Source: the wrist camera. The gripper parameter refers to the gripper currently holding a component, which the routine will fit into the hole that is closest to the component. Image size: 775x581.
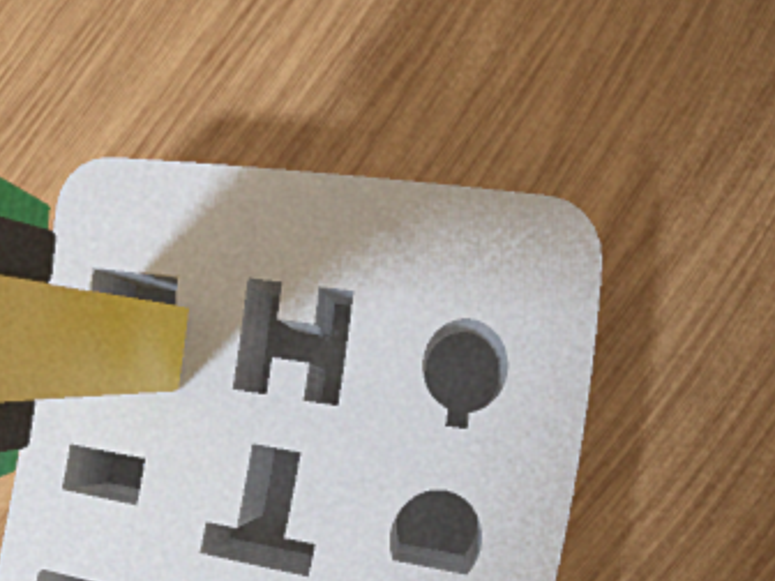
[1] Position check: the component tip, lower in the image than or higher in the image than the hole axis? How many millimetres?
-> lower, 3.4 mm

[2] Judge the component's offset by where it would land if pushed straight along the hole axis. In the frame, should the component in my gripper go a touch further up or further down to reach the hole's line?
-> up

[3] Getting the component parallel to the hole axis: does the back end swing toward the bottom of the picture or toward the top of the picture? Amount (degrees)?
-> up, 3°

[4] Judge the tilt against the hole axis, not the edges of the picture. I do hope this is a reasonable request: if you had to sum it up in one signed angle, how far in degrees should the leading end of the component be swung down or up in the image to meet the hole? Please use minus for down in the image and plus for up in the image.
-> -3°

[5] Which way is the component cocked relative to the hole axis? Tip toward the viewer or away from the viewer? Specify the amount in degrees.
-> toward, 2°

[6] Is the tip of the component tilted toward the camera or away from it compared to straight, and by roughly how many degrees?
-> Toward the camera, 2°

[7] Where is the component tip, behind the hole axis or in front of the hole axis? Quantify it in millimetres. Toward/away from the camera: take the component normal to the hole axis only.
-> in front, 4.6 mm

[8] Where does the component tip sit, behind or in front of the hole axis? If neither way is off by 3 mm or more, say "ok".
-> in front
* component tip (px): [145, 344]
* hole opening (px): [128, 318]
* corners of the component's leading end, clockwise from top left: [114, 298], [189, 307], [177, 391], [103, 378]
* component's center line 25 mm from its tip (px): [94, 340]
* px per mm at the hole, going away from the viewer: 5.4
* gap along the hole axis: 0.9 mm
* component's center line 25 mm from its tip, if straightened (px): [102, 332]
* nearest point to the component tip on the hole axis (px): [127, 317]
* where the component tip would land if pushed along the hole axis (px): [147, 344]
